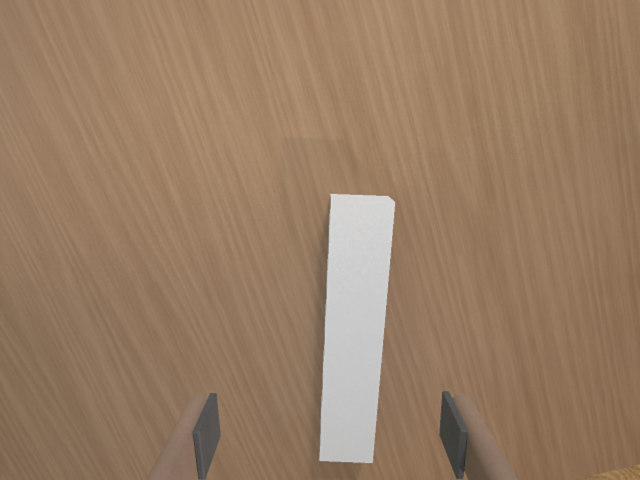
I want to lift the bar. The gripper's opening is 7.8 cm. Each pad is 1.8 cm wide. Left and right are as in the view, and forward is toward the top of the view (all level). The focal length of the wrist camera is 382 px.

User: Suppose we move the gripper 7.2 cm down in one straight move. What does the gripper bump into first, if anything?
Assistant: Nothing
